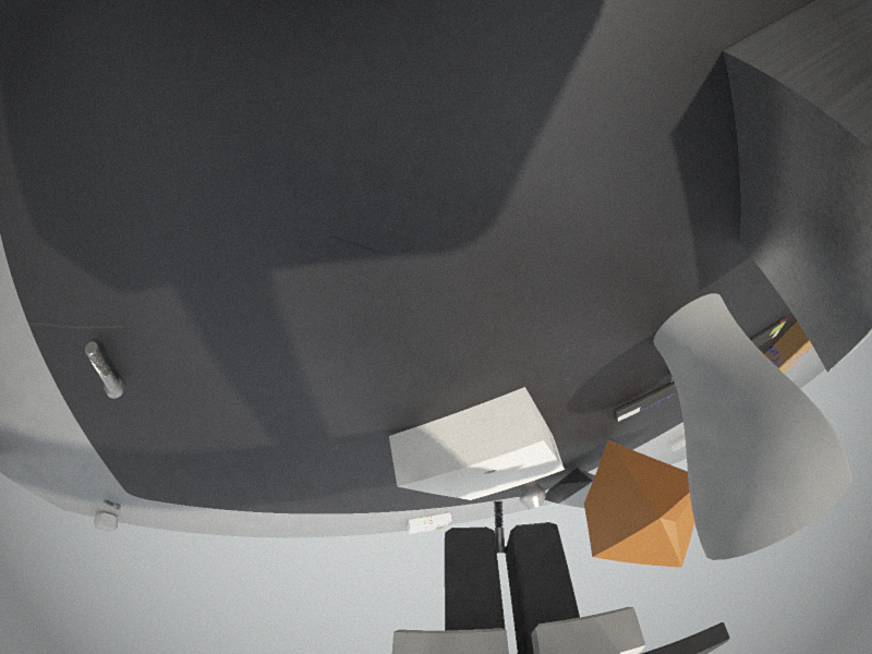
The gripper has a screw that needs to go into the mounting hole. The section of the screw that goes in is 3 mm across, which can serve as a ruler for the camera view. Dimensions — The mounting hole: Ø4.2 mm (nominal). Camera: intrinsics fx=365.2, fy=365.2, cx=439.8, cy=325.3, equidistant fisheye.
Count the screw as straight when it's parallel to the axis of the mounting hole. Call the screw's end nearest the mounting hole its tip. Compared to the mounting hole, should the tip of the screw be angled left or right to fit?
Left.
